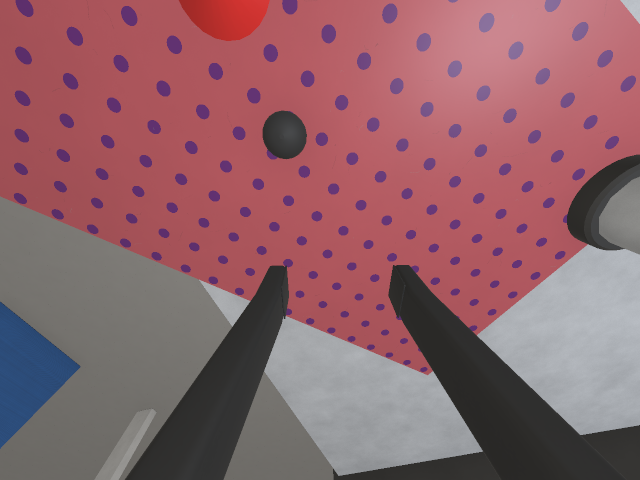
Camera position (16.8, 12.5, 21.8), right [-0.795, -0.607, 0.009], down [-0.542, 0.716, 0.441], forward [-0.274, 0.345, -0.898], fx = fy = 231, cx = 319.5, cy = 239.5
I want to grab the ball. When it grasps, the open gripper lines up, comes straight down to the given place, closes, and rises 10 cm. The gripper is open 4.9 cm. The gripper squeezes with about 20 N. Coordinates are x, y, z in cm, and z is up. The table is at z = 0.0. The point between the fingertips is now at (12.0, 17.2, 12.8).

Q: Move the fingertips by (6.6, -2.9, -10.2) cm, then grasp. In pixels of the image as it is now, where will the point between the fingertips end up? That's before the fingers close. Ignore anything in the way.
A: (284, 131)

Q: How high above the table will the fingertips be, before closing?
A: 2.6 cm

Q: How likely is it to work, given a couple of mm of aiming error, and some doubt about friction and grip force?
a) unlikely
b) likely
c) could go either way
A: c

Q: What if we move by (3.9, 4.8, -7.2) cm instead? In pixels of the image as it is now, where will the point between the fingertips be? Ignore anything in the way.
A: (253, 241)

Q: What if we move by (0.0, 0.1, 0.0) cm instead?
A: (337, 282)

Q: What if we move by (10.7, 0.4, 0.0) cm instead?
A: (101, 141)

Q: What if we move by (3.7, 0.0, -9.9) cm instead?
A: (293, 185)

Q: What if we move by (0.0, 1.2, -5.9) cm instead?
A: (321, 243)

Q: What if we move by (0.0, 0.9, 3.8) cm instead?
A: (331, 365)

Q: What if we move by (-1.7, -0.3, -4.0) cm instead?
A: (357, 254)

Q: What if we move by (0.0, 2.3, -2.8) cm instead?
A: (311, 278)
